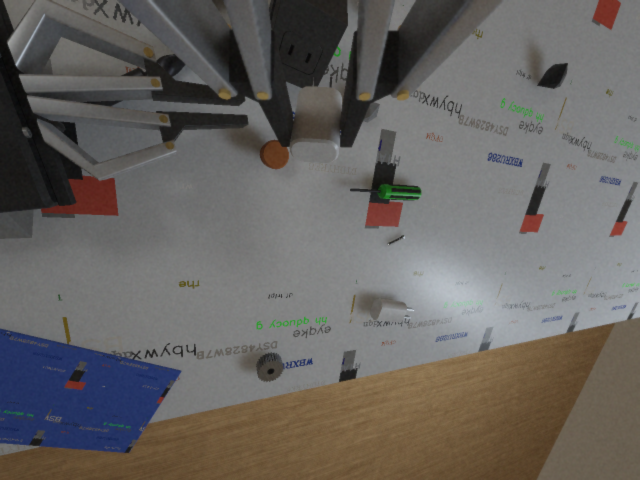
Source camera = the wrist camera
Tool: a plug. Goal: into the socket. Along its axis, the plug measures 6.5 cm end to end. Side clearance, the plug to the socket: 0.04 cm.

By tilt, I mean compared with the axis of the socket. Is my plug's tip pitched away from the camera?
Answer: Yes.
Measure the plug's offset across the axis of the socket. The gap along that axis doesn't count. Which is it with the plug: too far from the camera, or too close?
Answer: Too far from the camera, 4.8 mm.
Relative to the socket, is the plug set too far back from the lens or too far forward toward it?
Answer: Too far back from the lens, 4.8 mm.
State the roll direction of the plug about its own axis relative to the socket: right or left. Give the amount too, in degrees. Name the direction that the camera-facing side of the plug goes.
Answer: left, 25°
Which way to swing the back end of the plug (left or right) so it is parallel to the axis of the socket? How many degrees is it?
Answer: right, 4°
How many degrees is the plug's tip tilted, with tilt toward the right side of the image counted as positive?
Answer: 4°
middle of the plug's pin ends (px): (322, 80)
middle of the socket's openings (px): (299, 54)
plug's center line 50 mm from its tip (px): (316, 134)
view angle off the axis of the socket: 34°
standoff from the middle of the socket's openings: 17.1 mm
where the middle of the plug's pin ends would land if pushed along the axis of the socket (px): (322, 63)
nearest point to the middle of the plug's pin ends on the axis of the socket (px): (298, 72)
